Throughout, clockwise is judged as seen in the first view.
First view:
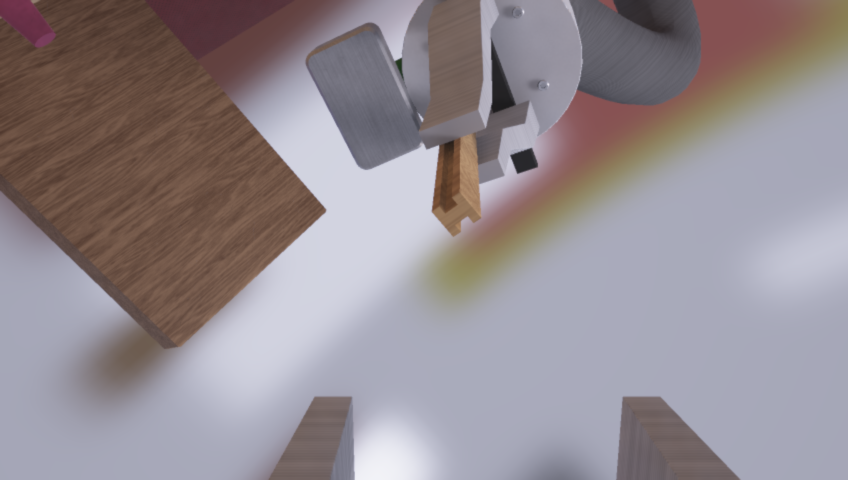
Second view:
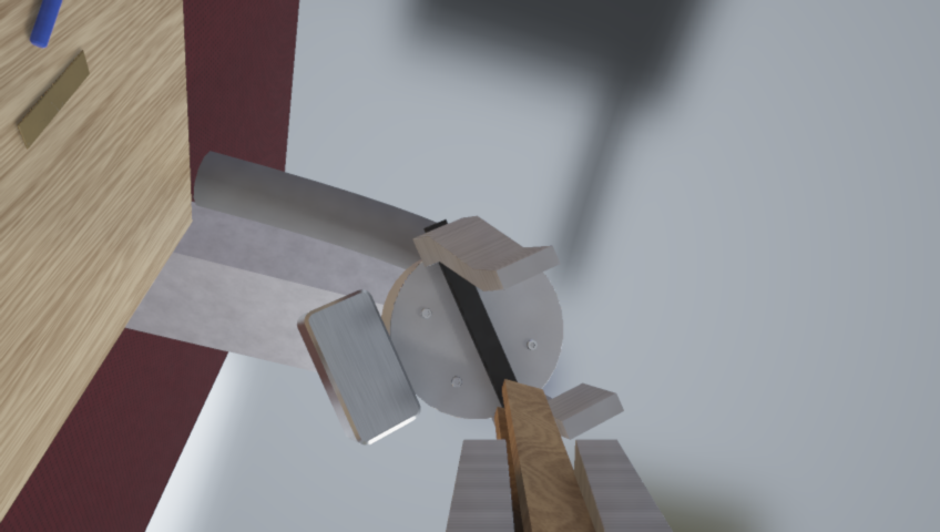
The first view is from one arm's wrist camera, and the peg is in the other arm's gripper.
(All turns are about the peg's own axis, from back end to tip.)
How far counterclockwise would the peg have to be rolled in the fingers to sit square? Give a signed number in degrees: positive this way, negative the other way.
-15
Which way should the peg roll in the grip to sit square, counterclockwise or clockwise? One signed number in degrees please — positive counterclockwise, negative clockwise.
-15
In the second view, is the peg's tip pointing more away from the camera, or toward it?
away
